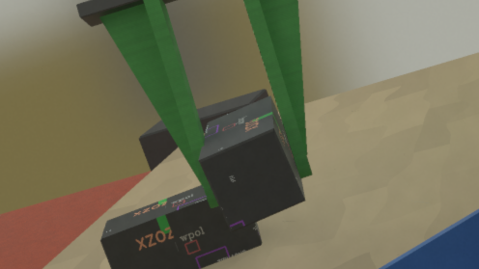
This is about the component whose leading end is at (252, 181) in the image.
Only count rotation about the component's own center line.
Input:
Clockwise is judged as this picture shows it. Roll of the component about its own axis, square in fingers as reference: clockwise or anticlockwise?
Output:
anticlockwise
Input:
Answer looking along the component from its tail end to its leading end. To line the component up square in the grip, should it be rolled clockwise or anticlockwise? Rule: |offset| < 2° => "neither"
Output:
anticlockwise
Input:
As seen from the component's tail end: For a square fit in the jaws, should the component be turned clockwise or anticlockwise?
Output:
anticlockwise
